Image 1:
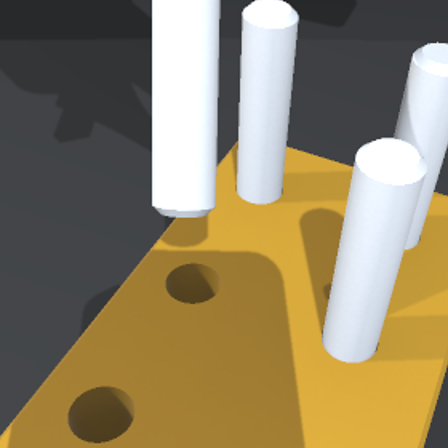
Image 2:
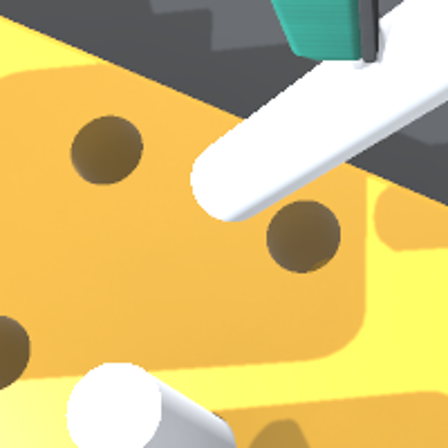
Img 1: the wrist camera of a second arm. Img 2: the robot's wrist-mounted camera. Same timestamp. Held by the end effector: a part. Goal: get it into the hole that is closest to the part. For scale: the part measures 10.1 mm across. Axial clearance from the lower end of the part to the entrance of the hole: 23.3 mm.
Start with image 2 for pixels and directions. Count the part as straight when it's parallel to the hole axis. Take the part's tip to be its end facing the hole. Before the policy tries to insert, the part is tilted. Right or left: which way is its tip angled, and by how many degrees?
Left, 32.5 degrees
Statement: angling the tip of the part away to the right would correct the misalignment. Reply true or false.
true
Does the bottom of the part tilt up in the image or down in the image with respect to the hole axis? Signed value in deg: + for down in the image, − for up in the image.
0.1
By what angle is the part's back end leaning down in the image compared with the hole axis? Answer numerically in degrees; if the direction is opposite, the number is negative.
-0.1
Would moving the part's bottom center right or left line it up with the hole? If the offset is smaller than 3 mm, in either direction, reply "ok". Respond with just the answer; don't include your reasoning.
Right
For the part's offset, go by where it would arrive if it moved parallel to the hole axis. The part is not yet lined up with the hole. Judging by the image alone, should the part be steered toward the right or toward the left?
Toward the right
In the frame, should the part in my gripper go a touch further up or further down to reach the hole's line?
down
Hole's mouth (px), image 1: (193, 283)
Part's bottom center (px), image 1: (184, 213)
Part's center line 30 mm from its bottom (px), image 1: (185, 16)
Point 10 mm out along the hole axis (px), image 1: (192, 245)
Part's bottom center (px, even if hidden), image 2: (226, 184)
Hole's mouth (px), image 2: (303, 236)
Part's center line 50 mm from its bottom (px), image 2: (417, 56)
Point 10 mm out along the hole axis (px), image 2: (292, 217)
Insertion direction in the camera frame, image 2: [0.03, 0.36, 0.93]
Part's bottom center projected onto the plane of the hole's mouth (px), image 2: (258, 232)
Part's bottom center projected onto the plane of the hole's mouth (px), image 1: (187, 307)
